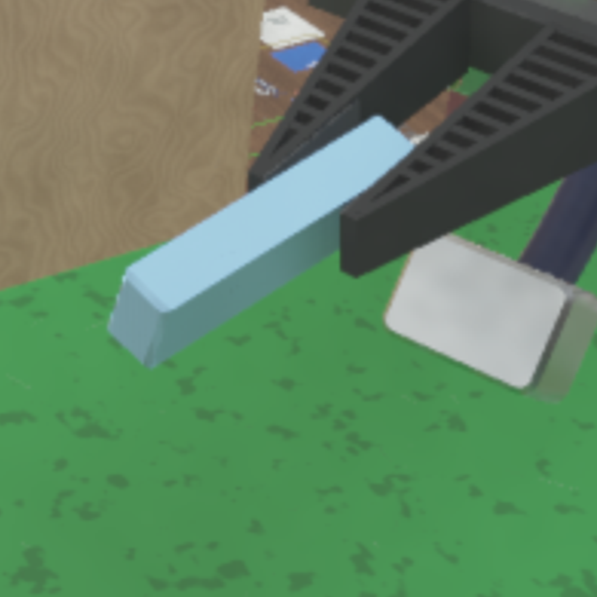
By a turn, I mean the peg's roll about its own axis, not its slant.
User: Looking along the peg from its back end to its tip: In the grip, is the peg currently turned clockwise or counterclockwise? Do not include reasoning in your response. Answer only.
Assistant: Counterclockwise
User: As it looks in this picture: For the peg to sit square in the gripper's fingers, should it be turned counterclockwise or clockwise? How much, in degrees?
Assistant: Counterclockwise, 18°
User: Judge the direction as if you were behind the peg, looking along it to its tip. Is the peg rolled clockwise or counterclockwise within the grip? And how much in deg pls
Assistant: Counterclockwise, 18°
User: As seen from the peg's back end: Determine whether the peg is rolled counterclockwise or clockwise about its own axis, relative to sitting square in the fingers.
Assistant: Counterclockwise
